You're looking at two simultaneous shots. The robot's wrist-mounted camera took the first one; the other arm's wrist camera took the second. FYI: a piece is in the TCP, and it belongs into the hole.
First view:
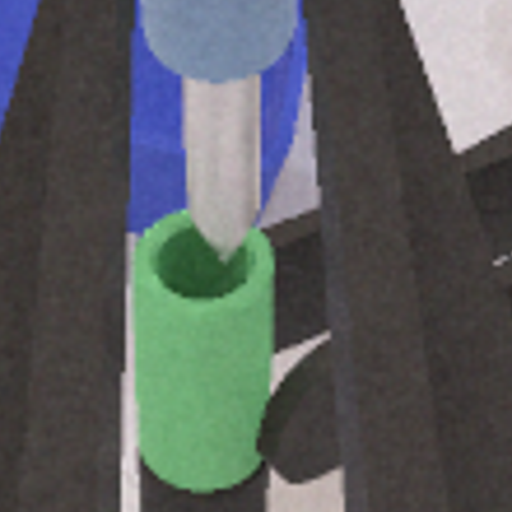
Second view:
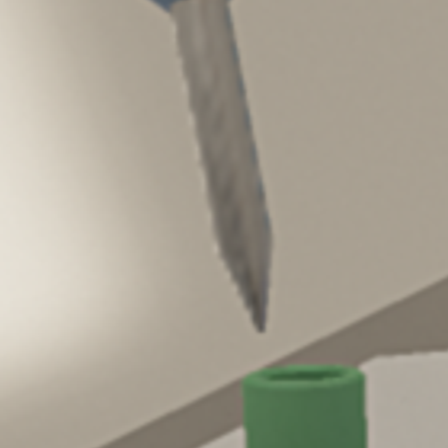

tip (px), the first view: (225, 259)
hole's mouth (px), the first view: (202, 258)
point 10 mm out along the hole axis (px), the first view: (202, 175)
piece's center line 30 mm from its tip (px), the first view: (219, 47)
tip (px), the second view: (261, 332)
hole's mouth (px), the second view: (303, 373)
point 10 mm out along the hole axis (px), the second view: (299, 269)
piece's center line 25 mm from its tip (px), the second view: (211, 72)
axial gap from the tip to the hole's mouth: 4.0 mm
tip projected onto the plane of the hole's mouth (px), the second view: (263, 373)
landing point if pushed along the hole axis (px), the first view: (225, 291)
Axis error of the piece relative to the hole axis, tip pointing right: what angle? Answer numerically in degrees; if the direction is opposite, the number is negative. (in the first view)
+1
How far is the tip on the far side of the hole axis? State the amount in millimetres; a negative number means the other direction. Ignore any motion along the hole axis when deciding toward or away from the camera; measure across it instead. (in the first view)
-3.5
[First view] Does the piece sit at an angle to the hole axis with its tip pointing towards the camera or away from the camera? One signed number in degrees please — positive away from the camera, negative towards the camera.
+12
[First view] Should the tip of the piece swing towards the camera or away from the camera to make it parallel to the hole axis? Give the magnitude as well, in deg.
towards, 12°
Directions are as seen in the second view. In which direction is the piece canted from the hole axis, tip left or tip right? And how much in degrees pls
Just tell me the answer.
right, 8°
